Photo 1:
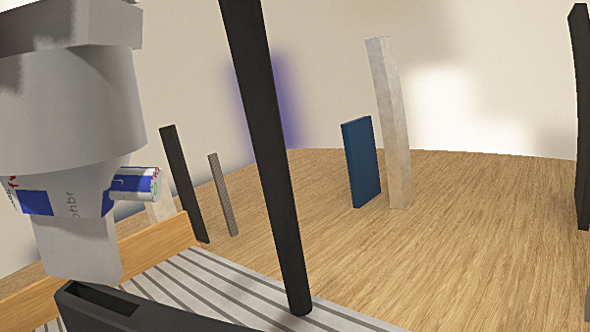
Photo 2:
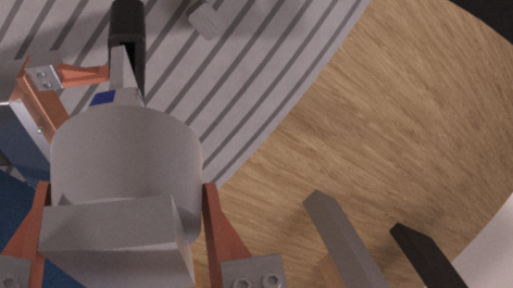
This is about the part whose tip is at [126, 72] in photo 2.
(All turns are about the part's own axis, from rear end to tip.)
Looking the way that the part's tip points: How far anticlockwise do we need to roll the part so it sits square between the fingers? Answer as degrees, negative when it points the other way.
-14
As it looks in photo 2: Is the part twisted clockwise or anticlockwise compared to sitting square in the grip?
anticlockwise
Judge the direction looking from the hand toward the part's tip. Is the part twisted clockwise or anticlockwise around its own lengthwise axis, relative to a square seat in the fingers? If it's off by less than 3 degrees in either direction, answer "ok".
anticlockwise
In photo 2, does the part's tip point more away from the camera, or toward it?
away
